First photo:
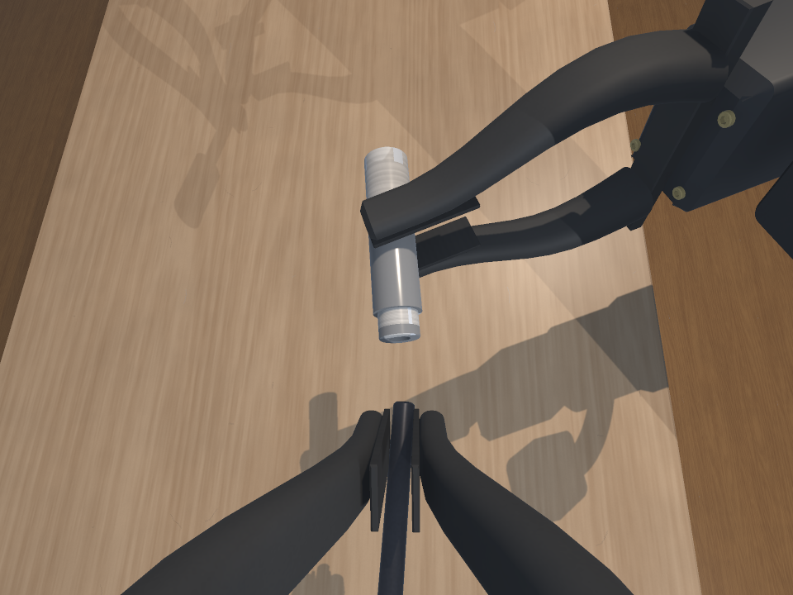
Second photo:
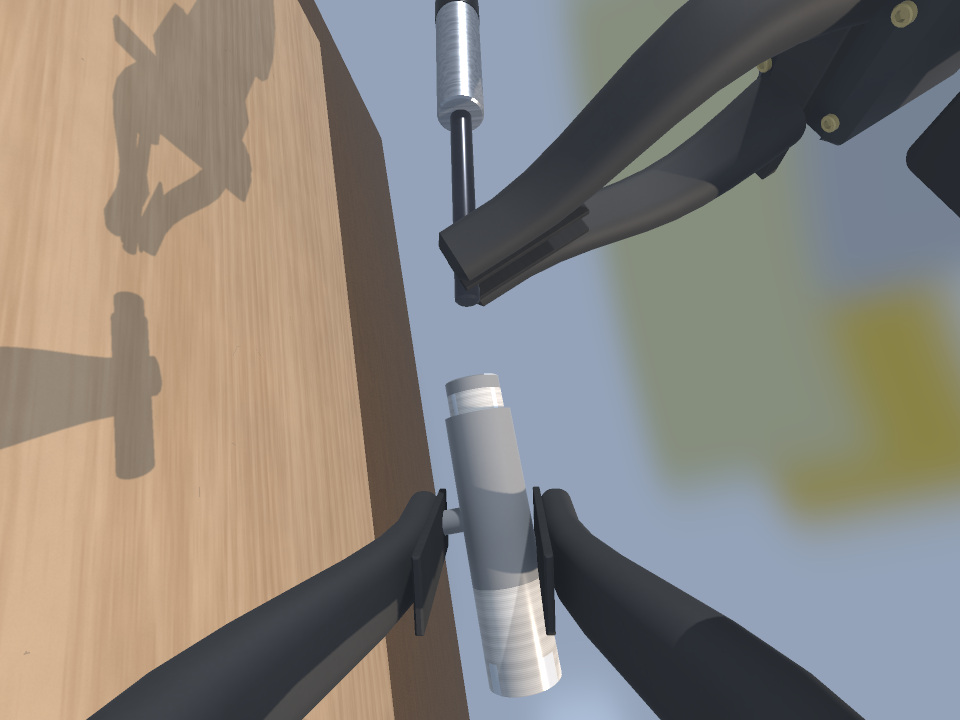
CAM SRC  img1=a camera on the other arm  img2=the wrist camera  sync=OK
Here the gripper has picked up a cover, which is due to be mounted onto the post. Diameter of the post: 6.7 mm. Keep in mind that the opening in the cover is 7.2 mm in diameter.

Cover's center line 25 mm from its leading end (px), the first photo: (394, 269)
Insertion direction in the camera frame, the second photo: [-0.04, -0.94, 0.33]
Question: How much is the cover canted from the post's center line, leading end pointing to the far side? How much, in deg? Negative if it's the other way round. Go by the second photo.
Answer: -7
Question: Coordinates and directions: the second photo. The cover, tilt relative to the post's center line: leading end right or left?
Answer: Left
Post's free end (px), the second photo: (467, 302)
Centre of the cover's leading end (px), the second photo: (471, 380)
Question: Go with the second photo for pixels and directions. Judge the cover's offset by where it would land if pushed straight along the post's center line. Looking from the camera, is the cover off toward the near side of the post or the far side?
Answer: Far side
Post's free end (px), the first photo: (404, 402)
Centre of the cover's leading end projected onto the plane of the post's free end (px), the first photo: (394, 402)
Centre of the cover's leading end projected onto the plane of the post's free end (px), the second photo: (468, 307)
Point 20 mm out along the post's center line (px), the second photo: (469, 373)
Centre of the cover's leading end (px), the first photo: (399, 338)
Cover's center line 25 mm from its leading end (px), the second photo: (489, 477)
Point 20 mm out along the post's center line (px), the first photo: (408, 341)
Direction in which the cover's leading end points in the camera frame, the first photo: [0.07, 0.95, -0.31]
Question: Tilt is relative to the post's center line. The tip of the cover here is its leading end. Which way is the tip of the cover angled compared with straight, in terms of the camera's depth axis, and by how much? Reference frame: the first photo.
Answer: Away from the camera, 6°
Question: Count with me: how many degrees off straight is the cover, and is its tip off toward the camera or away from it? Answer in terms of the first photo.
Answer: 6 degrees, away from the camera.
